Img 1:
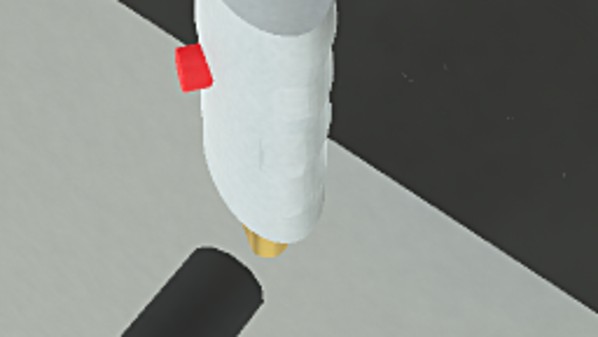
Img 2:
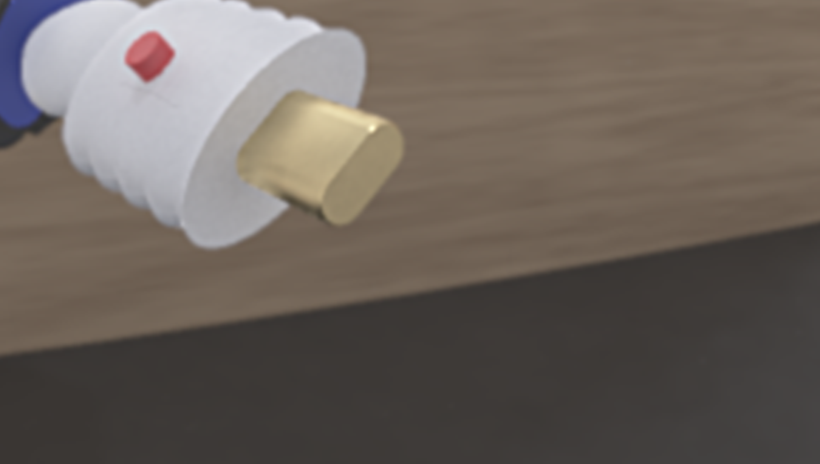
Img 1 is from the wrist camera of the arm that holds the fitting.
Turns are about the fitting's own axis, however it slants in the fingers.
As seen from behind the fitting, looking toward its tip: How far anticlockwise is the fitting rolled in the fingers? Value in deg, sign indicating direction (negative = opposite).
16
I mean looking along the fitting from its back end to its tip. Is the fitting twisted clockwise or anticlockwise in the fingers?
Anticlockwise
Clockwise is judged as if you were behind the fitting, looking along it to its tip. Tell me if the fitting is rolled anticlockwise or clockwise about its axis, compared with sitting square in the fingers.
Anticlockwise
